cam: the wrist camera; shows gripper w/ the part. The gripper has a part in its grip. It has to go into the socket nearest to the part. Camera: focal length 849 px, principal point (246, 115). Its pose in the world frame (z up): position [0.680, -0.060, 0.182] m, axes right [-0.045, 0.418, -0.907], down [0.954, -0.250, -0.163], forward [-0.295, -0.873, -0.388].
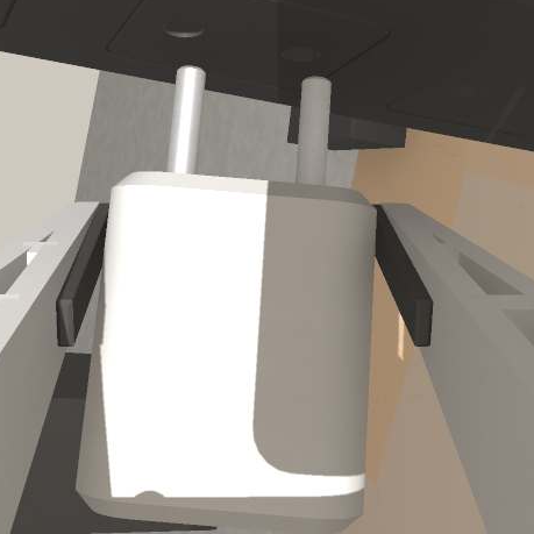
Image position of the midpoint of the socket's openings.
(244, 42)
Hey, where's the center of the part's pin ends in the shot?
(254, 74)
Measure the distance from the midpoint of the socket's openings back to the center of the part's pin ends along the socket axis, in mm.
3
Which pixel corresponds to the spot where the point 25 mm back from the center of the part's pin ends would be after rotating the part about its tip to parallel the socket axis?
(250, 238)
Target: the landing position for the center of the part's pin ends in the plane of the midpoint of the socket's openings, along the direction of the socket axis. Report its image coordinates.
(254, 56)
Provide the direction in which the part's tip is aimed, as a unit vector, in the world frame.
[-1.00, 0.07, -0.01]
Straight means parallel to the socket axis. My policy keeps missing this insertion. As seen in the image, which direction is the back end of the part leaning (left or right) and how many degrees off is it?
Left, 3.3 degrees
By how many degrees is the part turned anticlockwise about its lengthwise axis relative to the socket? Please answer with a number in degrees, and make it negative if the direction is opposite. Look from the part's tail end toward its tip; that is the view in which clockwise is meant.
23.4
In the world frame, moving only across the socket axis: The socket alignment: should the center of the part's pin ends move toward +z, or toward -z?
+z
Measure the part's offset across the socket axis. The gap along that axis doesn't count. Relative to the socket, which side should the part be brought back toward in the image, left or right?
Left
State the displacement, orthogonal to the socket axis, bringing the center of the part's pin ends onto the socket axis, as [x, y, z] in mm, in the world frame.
[-0.2, 3.8, 3.5]
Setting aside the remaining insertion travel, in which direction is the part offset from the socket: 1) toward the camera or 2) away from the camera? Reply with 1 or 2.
2
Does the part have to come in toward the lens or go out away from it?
in
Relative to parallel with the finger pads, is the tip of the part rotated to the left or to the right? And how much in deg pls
4.7 degrees right
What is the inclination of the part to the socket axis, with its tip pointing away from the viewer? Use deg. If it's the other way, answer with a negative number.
-6.0
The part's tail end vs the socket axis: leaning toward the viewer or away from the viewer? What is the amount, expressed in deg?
6.0 degrees away
